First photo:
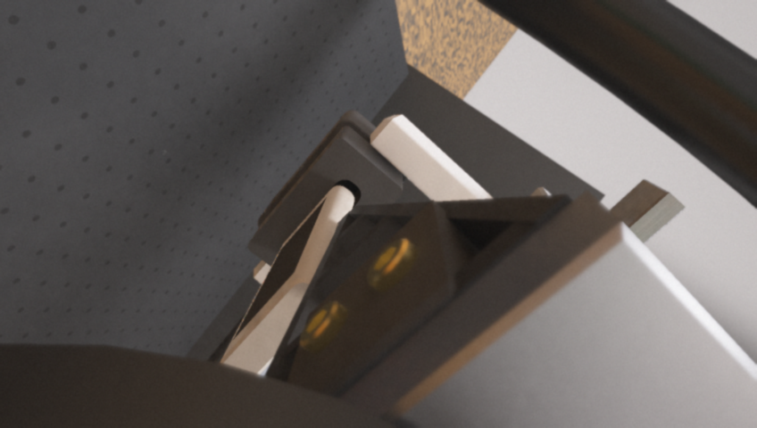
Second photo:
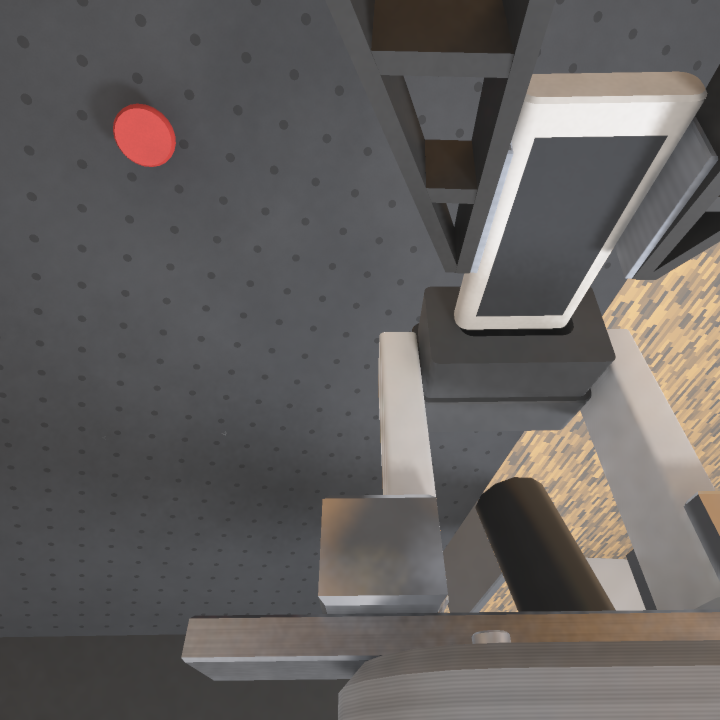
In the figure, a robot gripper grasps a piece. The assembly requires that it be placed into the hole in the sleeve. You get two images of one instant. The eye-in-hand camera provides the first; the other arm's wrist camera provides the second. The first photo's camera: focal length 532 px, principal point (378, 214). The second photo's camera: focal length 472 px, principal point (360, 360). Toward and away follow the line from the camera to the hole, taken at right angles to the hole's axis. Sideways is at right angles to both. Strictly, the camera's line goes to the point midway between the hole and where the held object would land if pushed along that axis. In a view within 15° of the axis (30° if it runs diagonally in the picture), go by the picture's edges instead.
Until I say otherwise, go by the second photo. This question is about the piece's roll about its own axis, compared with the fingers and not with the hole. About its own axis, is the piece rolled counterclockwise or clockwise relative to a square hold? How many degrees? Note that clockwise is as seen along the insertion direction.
counterclockwise, 3.6 degrees
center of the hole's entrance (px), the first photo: (323, 219)
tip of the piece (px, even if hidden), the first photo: (317, 224)
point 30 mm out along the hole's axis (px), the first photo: (301, 274)
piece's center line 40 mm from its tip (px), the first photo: (283, 306)
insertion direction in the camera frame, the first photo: [0.04, -0.34, 0.94]
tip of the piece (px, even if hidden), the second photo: (509, 318)
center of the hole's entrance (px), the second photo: (515, 322)
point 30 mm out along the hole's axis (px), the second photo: (566, 212)
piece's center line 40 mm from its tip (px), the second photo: (582, 149)
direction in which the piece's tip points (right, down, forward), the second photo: [0.01, 0.52, 0.85]
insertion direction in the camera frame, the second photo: [0.01, 0.52, 0.85]
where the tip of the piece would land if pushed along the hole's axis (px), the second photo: (508, 320)
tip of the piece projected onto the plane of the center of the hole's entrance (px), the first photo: (318, 222)

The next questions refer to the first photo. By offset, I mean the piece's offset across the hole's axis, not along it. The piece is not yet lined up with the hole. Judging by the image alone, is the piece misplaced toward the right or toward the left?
Toward the left

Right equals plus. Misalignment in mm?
-1 mm
